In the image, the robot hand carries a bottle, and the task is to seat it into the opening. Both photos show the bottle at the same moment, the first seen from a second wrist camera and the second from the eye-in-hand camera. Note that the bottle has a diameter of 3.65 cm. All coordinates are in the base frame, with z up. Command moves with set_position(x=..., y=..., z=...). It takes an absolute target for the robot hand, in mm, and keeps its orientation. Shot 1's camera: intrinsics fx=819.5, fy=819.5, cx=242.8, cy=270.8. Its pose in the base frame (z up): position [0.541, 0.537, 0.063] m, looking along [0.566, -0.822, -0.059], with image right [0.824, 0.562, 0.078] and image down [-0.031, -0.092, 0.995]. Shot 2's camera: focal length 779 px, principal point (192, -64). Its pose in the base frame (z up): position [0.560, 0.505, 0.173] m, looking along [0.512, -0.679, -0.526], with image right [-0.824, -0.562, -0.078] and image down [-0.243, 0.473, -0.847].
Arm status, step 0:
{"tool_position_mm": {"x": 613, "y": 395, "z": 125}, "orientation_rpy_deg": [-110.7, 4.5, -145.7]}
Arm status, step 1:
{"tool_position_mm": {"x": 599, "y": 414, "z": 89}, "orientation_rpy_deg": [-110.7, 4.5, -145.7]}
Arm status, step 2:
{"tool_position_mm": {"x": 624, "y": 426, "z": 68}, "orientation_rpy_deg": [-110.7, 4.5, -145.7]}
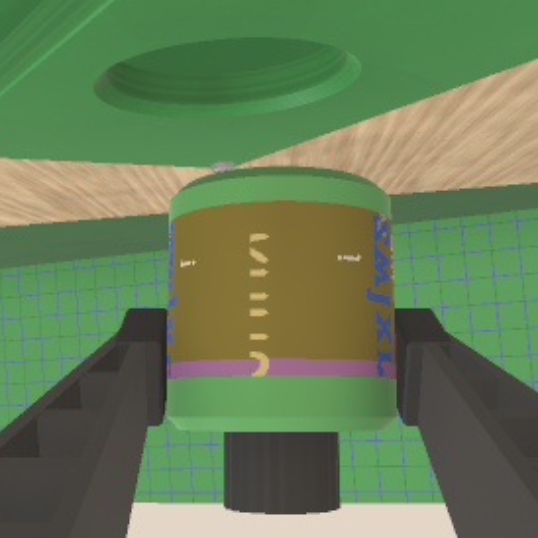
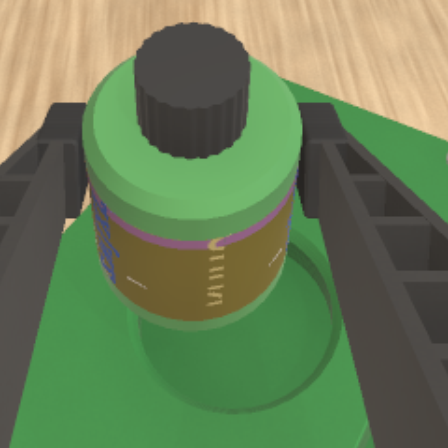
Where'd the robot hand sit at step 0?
{"x": 613, "y": 395, "z": 125}

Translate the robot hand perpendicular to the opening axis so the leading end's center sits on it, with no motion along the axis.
set_position(x=618, y=423, z=68)

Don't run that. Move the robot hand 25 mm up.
set_position(x=624, y=426, z=93)
